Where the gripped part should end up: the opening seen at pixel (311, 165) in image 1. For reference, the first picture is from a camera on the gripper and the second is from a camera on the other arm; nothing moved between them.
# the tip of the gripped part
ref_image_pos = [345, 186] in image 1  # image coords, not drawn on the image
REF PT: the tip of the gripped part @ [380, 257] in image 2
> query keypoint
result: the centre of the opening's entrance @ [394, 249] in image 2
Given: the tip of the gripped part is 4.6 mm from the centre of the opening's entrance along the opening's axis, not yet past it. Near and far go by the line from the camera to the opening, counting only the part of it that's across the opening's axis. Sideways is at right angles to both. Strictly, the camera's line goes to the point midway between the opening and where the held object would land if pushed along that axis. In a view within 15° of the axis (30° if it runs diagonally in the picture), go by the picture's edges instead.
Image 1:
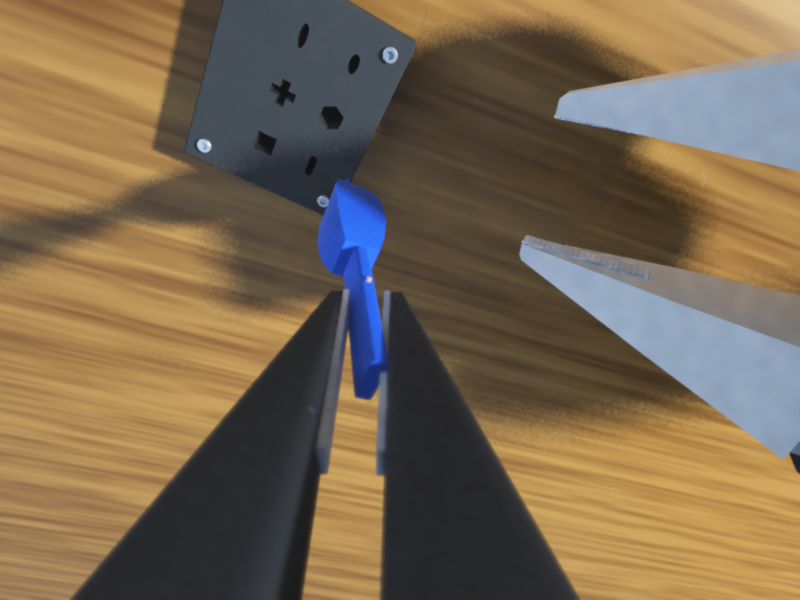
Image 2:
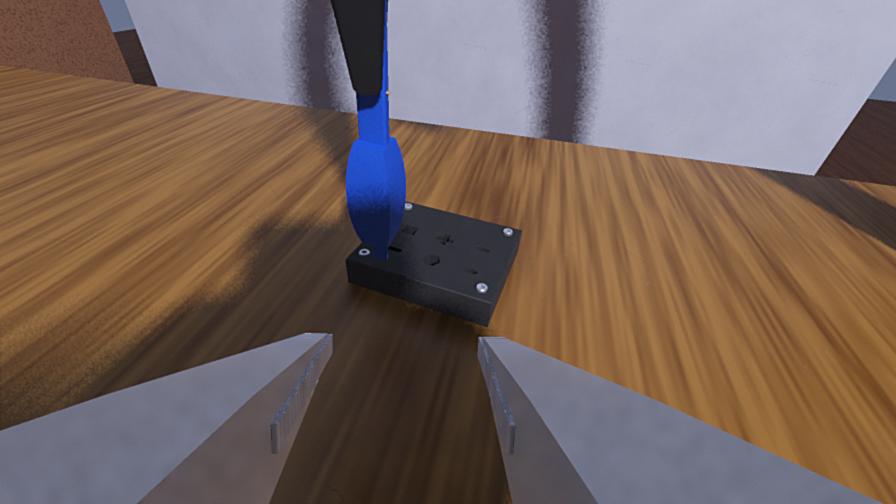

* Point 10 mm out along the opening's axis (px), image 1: [306, 177]
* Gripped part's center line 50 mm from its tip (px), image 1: [355, 263]
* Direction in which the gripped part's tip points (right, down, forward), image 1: [-0.14, -0.56, 0.82]
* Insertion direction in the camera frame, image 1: [-0.01, -0.58, 0.82]
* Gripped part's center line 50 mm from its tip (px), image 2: [374, 138]
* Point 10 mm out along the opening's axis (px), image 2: [393, 229]
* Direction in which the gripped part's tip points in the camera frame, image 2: [-0.09, 0.70, 0.71]
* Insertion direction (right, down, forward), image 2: [-0.05, 0.79, 0.61]
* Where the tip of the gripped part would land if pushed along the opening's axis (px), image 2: [381, 266]
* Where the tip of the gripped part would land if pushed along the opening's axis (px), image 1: [346, 181]
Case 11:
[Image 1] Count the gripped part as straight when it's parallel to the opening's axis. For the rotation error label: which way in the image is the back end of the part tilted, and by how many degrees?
Right, 7°
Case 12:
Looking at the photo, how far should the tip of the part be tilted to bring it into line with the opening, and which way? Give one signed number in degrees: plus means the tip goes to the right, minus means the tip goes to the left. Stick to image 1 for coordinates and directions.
7°
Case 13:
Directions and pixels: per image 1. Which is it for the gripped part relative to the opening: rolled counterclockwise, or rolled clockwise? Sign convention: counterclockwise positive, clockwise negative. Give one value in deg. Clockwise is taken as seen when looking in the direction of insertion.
3
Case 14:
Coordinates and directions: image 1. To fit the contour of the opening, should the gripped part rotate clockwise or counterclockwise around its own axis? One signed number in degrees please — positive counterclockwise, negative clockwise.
-3
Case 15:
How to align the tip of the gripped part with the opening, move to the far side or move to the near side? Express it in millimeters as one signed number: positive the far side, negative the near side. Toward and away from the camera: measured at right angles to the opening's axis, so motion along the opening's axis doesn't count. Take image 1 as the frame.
-0.6
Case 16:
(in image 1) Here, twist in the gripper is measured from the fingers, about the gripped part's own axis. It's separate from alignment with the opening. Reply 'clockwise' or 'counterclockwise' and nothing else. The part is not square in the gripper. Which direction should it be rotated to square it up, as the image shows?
counterclockwise
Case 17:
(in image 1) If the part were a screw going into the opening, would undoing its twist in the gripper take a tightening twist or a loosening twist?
It would take a loosening twist of 23 degrees.
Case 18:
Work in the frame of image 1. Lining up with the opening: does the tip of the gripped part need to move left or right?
Left
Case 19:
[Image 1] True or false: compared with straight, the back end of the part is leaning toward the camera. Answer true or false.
true
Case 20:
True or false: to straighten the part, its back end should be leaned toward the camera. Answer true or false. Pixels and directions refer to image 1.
false
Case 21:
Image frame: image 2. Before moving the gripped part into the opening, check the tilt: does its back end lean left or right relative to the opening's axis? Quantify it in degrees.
Right, 1°
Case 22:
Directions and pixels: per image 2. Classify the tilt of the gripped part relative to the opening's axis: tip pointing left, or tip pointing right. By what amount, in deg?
Left, 1°
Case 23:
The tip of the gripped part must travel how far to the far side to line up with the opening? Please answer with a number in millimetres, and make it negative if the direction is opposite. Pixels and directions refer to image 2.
10.9
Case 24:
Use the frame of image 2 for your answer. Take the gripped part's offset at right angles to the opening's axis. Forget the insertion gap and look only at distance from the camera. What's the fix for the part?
Move it away from the camera.
